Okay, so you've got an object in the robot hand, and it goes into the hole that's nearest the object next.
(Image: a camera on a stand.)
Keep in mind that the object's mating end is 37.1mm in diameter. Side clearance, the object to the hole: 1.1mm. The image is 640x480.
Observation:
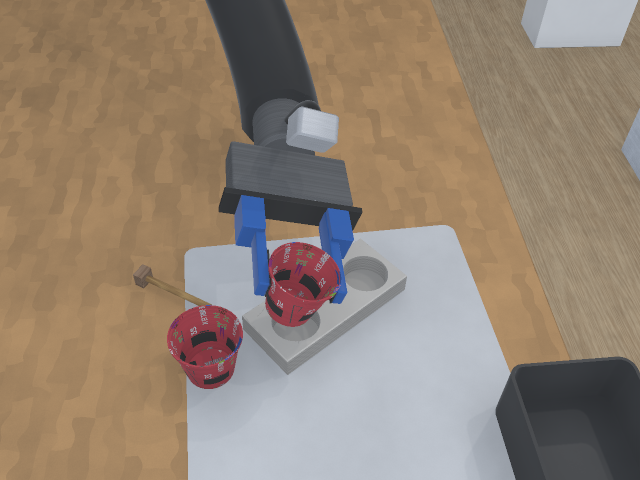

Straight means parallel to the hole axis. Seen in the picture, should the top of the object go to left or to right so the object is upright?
left
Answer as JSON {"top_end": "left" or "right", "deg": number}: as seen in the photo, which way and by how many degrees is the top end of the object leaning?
{"top_end": "right", "deg": 17}
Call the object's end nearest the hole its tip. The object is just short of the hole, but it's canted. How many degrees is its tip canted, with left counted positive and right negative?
+17°
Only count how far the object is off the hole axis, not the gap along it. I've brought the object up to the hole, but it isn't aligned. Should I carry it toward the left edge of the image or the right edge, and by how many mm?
The right edge, 6 mm
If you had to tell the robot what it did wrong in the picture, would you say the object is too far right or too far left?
I'd say it's too far left.
